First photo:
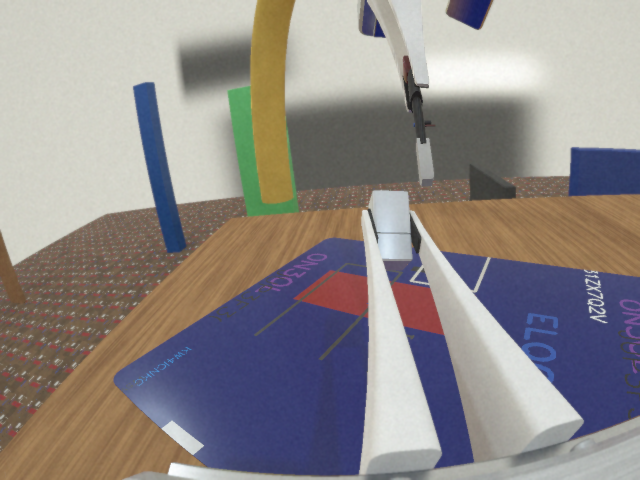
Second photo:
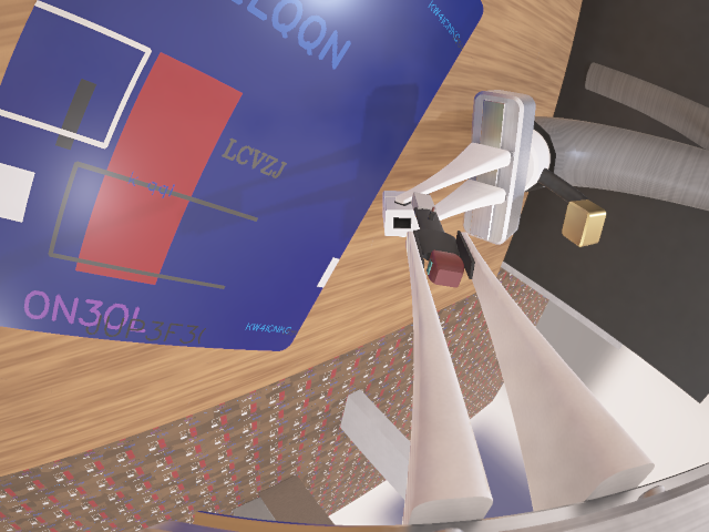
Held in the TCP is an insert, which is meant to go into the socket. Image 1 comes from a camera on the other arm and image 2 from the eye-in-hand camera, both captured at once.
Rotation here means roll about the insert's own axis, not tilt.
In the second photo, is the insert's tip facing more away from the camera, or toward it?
Away
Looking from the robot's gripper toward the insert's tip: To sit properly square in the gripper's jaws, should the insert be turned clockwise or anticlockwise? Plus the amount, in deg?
10 deg anticlockwise
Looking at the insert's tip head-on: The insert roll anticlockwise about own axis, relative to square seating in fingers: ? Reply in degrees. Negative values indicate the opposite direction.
10
